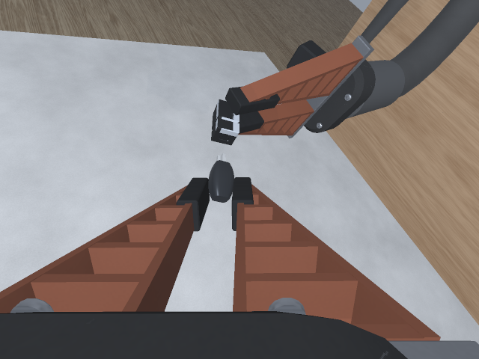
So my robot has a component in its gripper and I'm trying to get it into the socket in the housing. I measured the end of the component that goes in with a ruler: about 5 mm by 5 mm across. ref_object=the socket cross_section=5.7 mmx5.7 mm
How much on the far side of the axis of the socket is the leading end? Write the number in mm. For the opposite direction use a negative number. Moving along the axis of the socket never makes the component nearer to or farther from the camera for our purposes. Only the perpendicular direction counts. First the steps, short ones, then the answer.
Leading end at (222, 155), socket at (224, 137)
Gap along the axis ≈ 12.0 mm
Pushed straight in, it lands at (223, 138)
Its miss has a component of 1.8 px farther from the camera
Scale that way ≈ 1.07 px/mm
Offset = 1.8 / 1.07 = 1.7 mm
=> 1.7
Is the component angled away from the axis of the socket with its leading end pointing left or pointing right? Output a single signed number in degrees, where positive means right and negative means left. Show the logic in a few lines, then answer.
Leading end at (222, 155)
20 mm back along its center line: (221, 186)
If it were straight, that would be at (221, 186)
The difference has a component of 0.0 px right
At about 1.89 px/mm, that's 0.0 / 1.89 = 0.0 mm
Its rear end leans asin(0.0 / 20) = 0° that way
=> 0
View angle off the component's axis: 55 degrees
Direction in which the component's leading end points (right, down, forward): [0.00, -0.88, 0.48]
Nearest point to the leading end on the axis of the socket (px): (224, 153)
